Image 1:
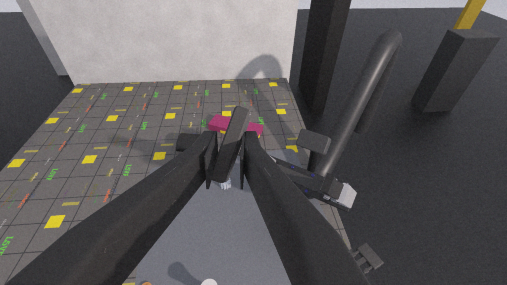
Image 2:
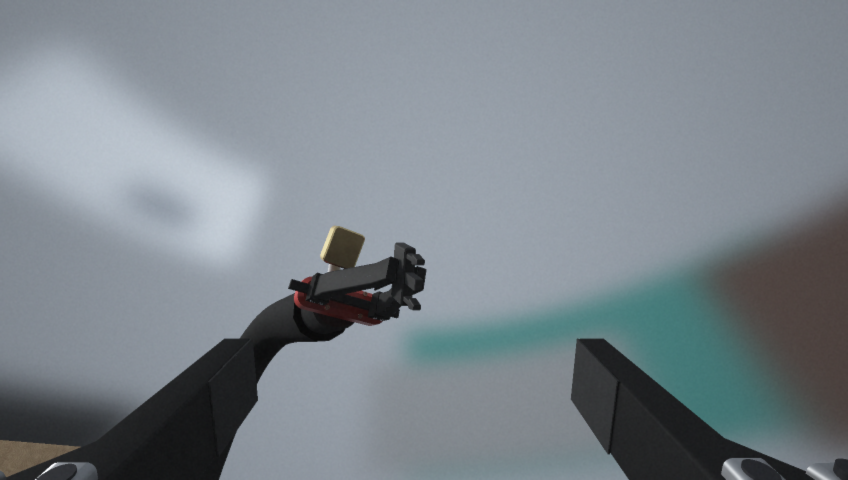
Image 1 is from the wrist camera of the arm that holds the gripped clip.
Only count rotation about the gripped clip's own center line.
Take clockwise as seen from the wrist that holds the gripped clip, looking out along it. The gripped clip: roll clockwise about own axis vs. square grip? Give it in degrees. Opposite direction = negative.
19
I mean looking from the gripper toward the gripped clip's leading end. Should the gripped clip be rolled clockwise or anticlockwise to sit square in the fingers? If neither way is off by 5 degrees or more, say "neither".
anticlockwise
